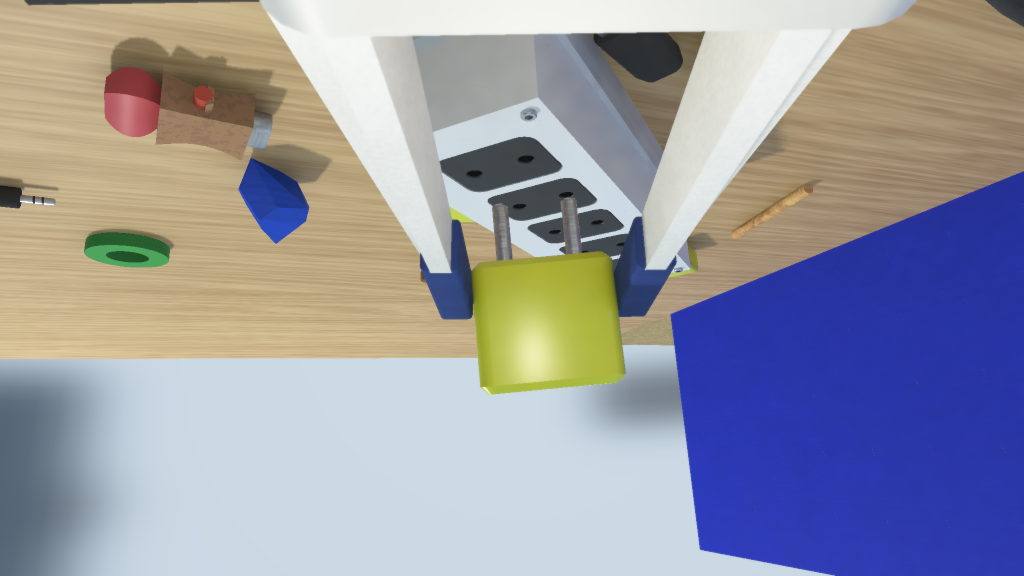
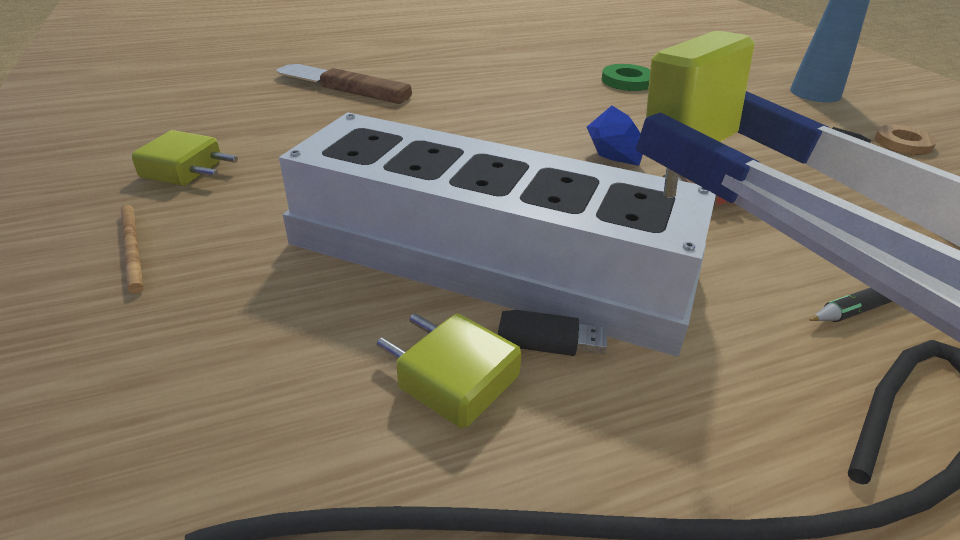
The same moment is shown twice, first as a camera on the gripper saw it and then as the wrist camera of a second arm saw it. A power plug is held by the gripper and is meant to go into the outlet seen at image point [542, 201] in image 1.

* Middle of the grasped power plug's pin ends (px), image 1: (533,202)
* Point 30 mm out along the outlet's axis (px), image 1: (548,279)
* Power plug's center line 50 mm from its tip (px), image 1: (552,385)
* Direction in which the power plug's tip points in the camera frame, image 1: [-0.09, -0.98, 0.17]
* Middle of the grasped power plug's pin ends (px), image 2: (684,187)
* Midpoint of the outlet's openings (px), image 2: (560,189)
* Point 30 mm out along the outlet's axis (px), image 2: (568,125)
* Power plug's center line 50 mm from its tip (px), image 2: (704,46)
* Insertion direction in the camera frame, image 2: [-0.02, 0.80, 0.60]
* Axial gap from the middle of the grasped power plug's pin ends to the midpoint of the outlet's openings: 23 mm
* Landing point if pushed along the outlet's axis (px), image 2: (671,238)
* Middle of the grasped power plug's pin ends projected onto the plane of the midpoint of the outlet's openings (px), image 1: (528,127)
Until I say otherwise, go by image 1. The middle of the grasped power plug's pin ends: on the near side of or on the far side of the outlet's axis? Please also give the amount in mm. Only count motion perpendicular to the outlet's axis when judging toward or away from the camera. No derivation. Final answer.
Near side, 54 mm
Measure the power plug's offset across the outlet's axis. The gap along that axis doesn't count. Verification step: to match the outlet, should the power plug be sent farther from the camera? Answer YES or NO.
YES
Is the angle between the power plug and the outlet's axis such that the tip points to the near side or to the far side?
Near side
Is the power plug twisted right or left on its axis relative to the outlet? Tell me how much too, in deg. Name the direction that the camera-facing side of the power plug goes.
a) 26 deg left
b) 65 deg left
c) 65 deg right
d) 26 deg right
d
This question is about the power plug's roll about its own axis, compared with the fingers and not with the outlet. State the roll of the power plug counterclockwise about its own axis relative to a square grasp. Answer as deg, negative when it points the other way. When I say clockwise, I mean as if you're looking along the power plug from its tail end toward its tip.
0
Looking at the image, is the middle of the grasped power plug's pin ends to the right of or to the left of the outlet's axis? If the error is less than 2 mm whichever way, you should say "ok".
Left
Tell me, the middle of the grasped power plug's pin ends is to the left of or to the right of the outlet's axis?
Left
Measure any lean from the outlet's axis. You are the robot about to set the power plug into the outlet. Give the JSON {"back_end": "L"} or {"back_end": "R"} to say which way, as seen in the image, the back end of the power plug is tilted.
{"back_end": "R"}
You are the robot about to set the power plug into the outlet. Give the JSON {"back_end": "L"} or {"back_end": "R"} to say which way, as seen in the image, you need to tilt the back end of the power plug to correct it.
{"back_end": "L"}
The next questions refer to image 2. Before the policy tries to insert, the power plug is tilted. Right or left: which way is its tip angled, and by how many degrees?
Right, 6 degrees
